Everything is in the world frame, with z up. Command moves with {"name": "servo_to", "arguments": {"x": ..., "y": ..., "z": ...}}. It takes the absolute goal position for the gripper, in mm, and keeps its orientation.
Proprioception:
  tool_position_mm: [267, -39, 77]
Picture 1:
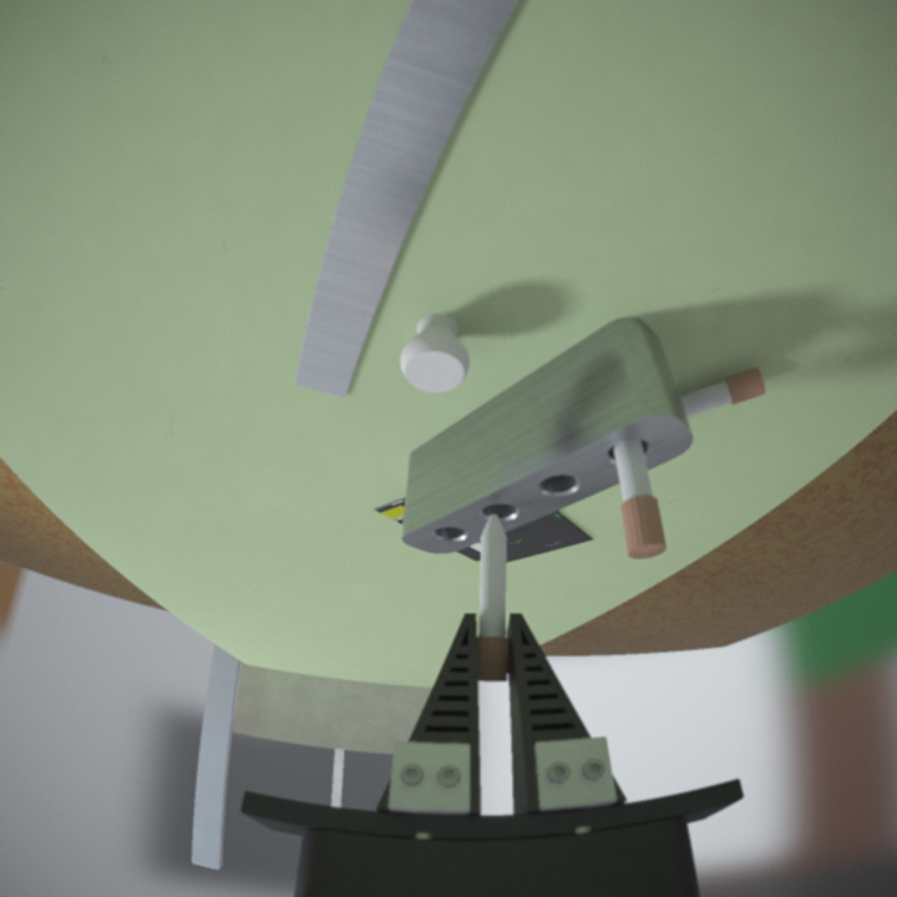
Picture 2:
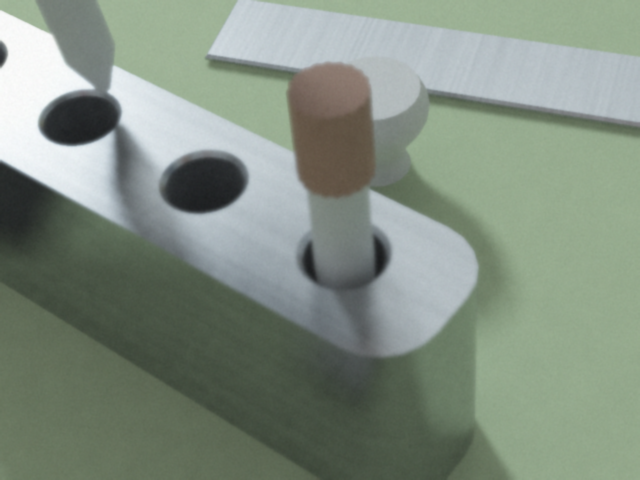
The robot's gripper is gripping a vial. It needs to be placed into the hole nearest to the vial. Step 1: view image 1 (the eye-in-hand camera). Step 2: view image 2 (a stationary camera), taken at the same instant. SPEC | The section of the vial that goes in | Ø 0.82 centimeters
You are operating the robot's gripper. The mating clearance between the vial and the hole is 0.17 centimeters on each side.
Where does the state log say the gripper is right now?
[267, -39, 77]

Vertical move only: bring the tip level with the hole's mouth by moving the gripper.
{"name": "servo_to", "arguments": {"x": 267, "y": -39, "z": 74}}
